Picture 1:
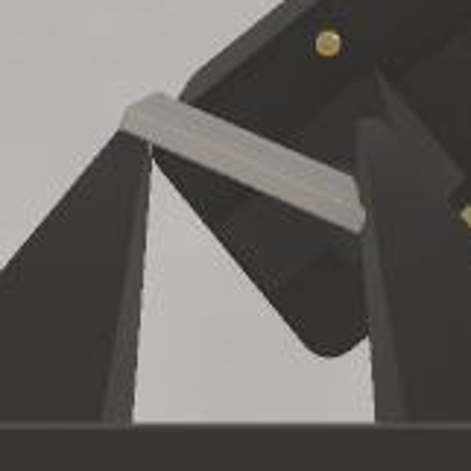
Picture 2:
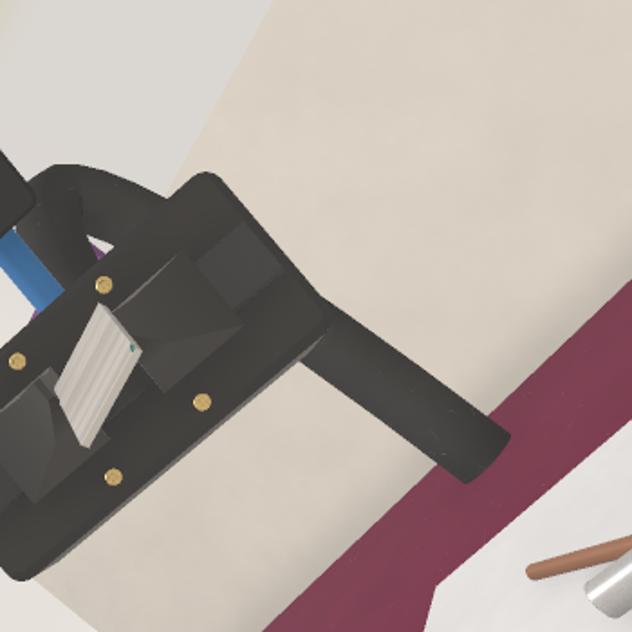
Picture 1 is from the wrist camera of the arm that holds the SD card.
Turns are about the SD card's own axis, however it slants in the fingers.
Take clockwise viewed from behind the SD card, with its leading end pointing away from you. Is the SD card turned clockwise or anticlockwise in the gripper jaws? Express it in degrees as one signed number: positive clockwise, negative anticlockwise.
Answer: 23

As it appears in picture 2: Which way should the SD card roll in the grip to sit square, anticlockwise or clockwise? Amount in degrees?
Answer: 23 degrees clockwise

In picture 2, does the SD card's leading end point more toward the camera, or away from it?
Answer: toward
